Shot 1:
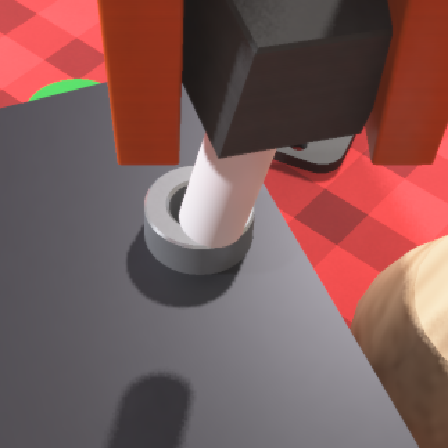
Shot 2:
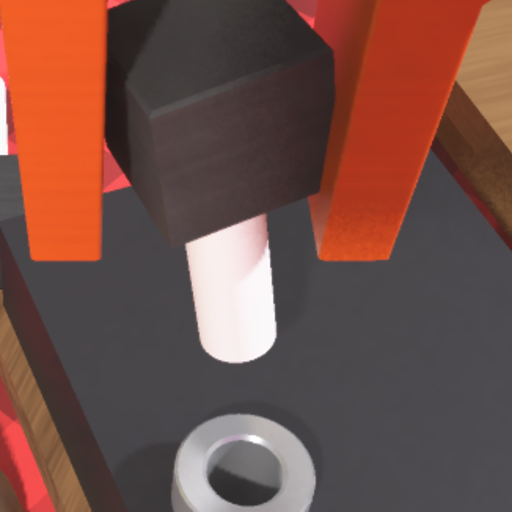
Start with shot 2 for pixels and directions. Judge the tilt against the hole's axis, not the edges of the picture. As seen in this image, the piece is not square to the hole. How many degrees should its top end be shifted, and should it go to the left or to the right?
11 degrees, to the right
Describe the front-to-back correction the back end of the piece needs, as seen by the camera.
Leaning toward the camera
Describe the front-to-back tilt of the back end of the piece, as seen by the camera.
Leaning away from the camera
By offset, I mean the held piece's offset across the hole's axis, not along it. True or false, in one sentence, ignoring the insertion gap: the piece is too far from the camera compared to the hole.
True, it is too far from the camera.
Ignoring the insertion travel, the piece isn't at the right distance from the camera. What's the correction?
Bring it closer to the camera.
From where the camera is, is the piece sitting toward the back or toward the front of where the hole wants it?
back
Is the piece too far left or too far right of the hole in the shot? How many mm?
Left, 4.0 mm
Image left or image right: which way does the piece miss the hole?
Image left
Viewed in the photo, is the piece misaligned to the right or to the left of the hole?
Left
